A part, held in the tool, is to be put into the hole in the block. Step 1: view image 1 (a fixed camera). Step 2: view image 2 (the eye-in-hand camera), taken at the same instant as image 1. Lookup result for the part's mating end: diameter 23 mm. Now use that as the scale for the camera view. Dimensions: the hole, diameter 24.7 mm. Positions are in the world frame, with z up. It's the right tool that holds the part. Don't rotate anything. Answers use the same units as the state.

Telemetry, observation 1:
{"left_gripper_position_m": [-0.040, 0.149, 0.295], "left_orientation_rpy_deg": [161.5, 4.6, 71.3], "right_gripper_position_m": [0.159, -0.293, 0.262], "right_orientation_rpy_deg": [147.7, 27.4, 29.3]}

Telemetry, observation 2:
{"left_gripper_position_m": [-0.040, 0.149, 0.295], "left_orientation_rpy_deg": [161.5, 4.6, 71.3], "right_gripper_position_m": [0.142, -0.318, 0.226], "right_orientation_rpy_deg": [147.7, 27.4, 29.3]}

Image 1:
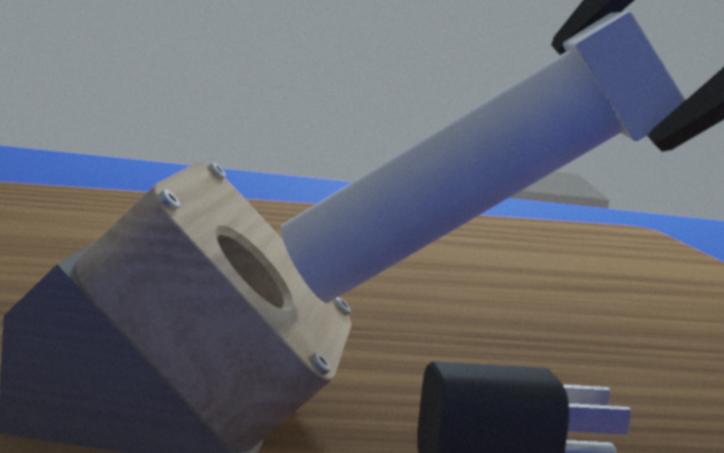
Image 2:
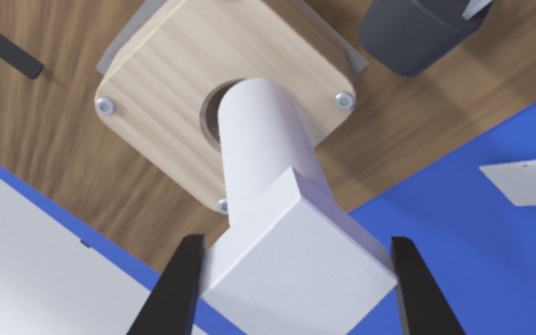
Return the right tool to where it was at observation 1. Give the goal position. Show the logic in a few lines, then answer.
Now at [0.142, -0.318, 0.226]
Move by [0.017, 0.025, 0.036]
x: 0.142 + 0.017 = 0.159
y: -0.318 + 0.025 = -0.293
z: 0.226 + 0.036 = 0.262
So: [0.159, -0.293, 0.262]
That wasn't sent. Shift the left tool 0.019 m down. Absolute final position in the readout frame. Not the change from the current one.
[-0.040, 0.149, 0.276]
